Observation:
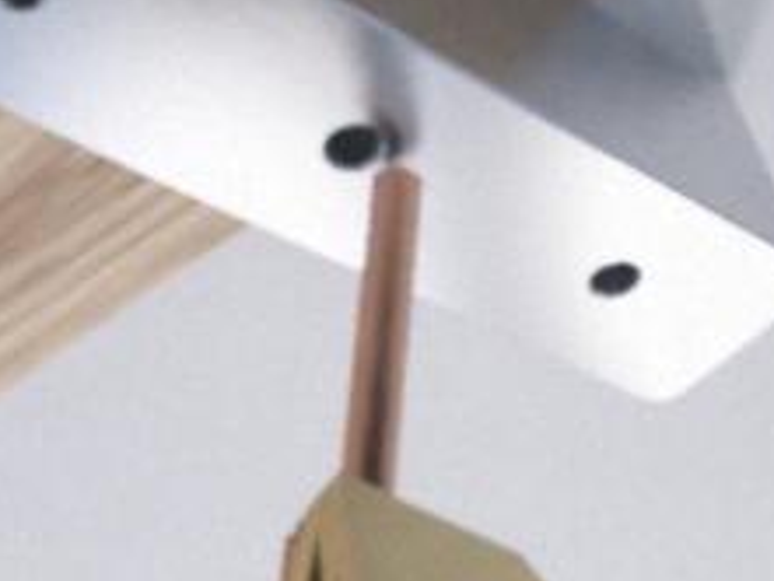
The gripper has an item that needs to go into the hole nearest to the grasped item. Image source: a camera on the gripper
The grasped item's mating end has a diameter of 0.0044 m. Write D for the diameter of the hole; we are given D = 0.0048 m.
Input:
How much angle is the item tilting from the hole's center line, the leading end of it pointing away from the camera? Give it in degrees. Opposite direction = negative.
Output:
-16
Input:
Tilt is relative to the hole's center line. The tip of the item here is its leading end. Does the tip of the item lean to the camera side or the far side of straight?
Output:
It leans to the camera side, by 16°.
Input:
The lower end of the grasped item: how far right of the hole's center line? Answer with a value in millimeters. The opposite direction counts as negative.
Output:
+3
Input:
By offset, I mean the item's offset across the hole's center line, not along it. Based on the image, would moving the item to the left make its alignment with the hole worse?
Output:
No
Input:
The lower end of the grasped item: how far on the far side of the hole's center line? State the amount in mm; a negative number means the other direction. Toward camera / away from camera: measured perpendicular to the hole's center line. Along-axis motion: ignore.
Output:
+2
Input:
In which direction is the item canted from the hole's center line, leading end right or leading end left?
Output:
Right
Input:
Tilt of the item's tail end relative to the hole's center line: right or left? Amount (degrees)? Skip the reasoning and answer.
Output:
Left, 13°
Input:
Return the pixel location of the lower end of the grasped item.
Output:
(397, 180)
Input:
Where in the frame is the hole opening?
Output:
(353, 148)
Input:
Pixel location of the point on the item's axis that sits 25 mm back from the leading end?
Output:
(369, 463)
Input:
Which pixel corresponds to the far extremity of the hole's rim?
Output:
(357, 169)
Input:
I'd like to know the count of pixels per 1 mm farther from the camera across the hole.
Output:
9.0
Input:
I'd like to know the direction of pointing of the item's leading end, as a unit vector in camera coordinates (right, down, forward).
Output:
[0.11, -0.89, 0.44]
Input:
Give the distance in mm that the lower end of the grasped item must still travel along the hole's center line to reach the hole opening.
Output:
2 mm
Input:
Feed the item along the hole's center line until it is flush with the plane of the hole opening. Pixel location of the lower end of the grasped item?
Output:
(394, 162)
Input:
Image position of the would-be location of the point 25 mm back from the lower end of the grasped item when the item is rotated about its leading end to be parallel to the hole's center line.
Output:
(439, 413)
